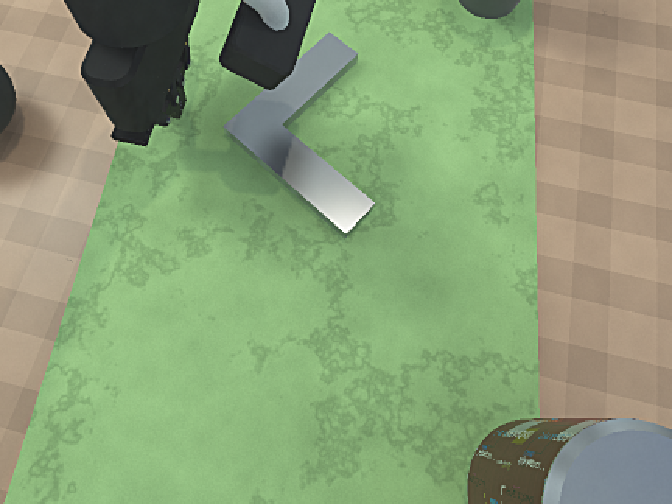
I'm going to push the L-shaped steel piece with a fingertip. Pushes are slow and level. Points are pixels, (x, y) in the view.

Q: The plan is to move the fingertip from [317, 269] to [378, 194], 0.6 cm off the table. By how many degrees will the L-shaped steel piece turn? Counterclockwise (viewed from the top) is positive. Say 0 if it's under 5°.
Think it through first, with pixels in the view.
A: In the view, it goes mostly up.
The center of mass is at [300, 129].
The push's line passes right of the center of mass.
Pushing up, right of the center of mass, turns it counterclockwise.
Answer: 26
